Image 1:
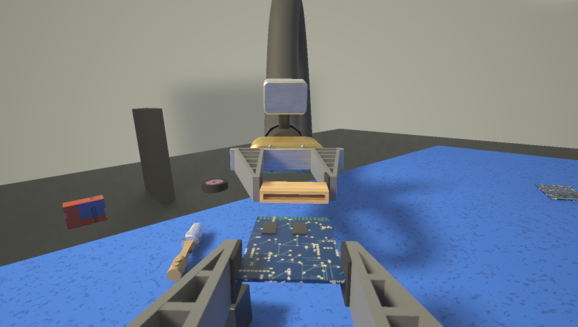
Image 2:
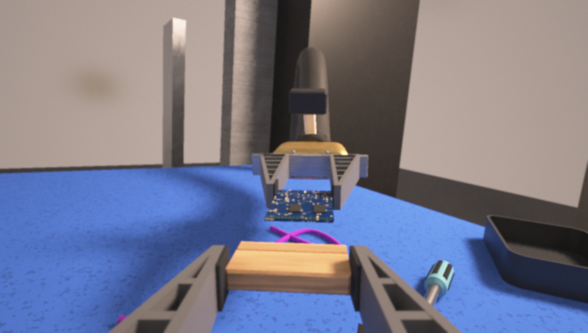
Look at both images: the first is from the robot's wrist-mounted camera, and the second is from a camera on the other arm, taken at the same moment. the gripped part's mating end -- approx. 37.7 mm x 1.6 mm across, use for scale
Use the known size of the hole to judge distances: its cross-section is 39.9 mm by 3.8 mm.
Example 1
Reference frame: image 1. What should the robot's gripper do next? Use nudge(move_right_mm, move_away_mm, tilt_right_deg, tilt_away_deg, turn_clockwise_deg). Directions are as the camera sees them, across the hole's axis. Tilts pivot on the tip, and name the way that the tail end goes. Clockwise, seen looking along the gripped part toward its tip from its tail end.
nudge(0.0, 0.0, 0, 0, 0)

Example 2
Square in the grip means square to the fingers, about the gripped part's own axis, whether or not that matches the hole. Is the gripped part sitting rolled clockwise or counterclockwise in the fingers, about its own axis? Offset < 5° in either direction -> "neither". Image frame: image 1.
neither
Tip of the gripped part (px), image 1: x=293, y=218
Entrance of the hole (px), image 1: x=294, y=197
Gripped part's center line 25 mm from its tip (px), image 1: x=292, y=238
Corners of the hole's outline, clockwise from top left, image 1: x=263, y=193, x=325, y=194, x=325, y=200, x=263, y=199
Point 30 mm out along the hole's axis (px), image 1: x=293, y=213
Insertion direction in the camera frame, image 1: [0.03, -0.19, 0.98]
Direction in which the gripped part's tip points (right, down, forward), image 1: [0.03, -0.19, 0.98]
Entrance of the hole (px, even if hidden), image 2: x=293, y=252
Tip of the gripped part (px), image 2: x=298, y=220
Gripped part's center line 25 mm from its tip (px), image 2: x=301, y=206
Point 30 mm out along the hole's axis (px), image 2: x=297, y=225
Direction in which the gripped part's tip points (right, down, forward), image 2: [-0.08, 0.18, -0.98]
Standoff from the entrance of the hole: 37.2 mm
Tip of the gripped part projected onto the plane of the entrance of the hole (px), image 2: x=293, y=252
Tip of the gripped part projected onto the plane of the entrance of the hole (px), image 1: x=294, y=197
